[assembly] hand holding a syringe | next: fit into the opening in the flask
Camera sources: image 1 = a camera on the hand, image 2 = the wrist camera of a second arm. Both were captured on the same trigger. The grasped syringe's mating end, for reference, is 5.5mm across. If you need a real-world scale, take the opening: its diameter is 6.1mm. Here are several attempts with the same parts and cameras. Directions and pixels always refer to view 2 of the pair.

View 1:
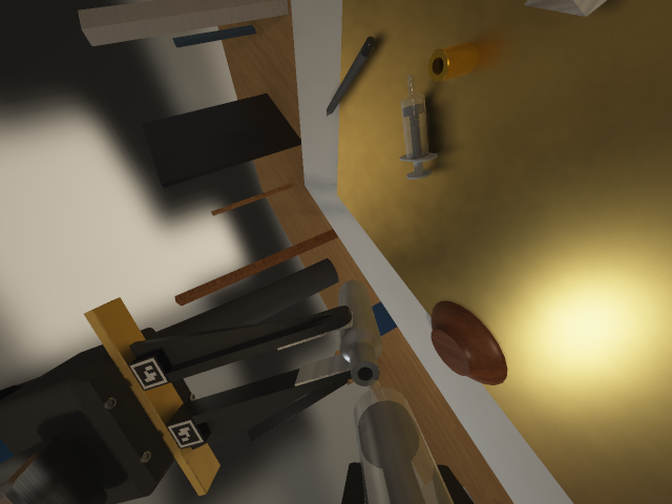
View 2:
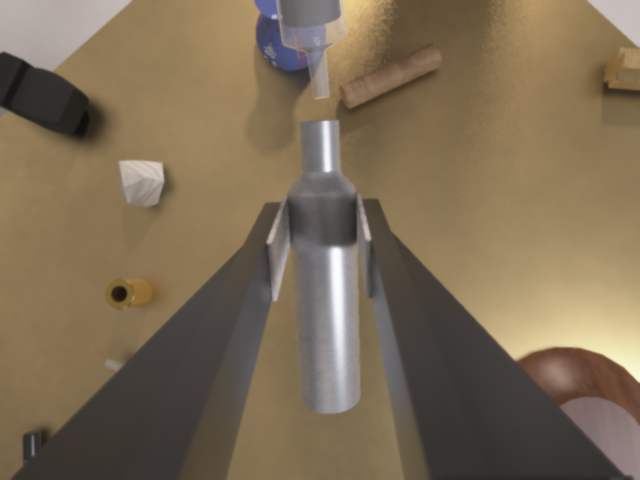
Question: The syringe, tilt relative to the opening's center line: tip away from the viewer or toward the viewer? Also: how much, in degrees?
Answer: toward, 5 degrees

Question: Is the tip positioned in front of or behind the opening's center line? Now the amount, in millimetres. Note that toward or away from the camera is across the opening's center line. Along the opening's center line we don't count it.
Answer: behind, 2 mm

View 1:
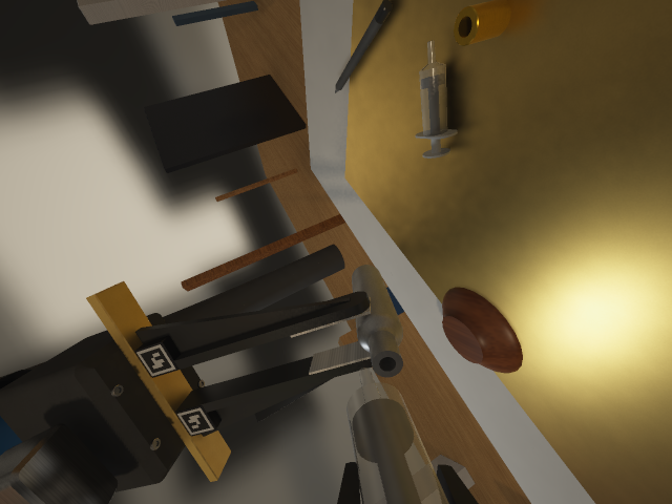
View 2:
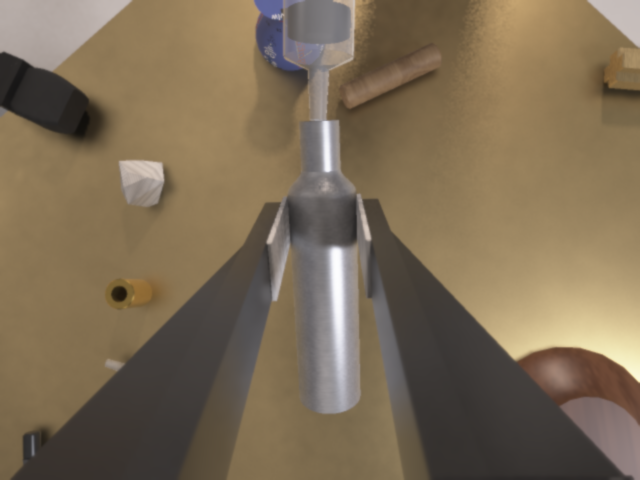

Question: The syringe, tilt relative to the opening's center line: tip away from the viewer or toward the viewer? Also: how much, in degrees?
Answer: toward, 6 degrees

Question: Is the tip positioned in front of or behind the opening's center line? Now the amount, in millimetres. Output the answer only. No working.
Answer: in front, 9 mm

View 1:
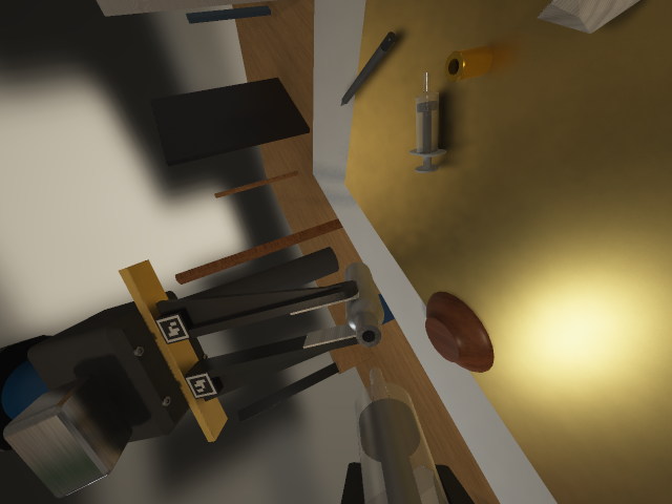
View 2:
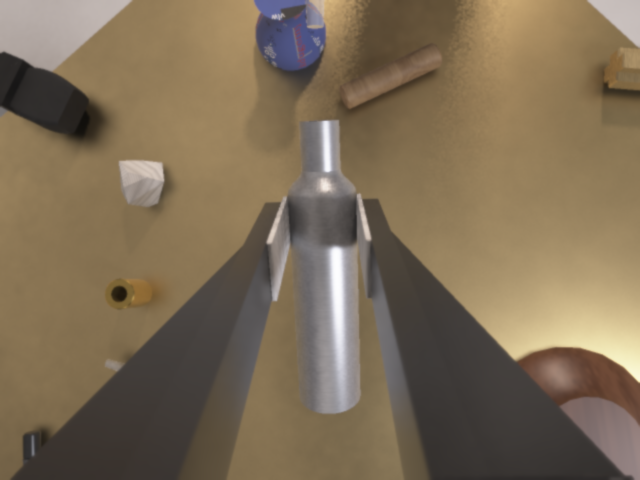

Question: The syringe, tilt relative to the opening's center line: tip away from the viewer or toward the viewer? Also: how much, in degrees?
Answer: toward, 1 degree

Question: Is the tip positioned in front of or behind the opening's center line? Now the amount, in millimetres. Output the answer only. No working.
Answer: 0 mm

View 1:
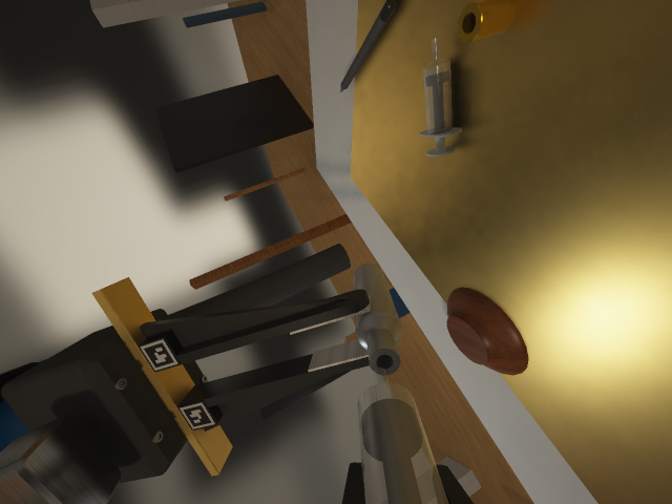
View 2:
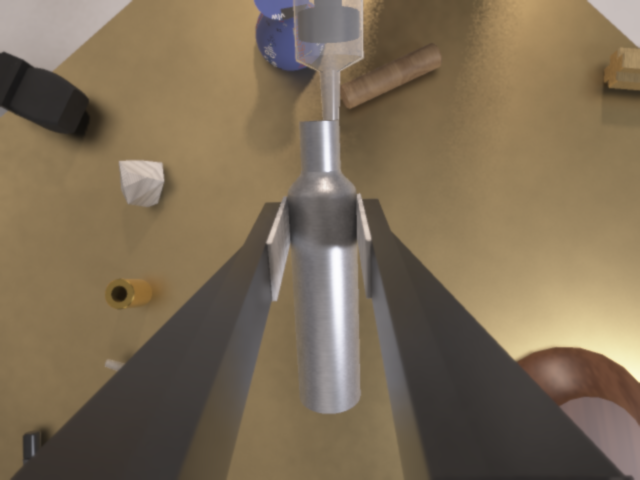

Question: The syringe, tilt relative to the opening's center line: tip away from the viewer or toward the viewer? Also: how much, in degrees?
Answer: toward, 1 degree

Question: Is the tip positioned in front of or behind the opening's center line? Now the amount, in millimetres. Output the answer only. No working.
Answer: in front, 3 mm

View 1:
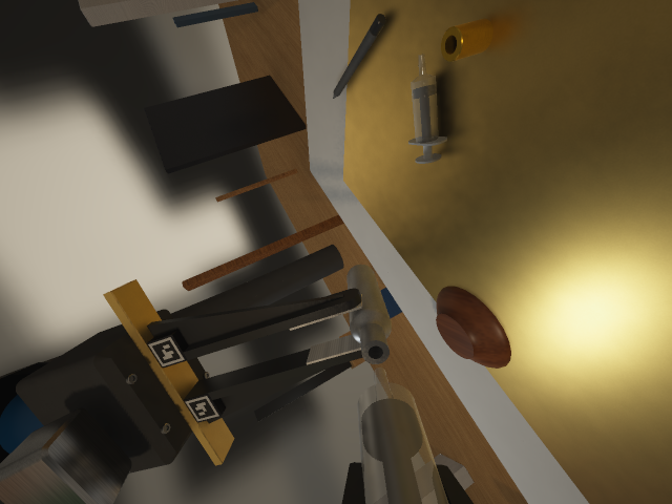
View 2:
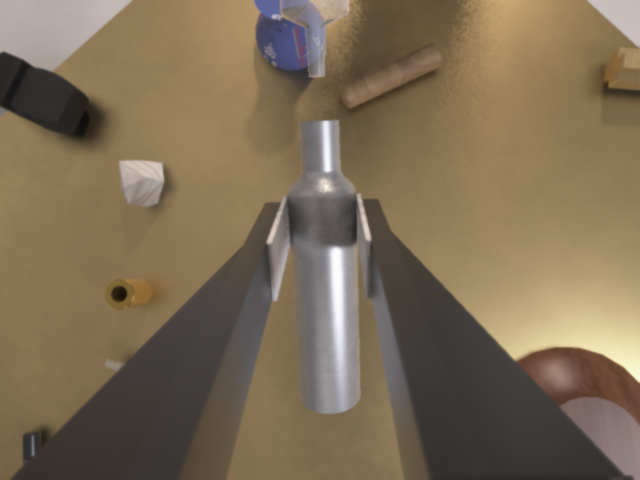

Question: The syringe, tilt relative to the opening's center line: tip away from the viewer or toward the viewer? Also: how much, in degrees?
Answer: 0 degrees

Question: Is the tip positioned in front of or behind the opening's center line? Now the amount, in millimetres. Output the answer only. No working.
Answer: 0 mm
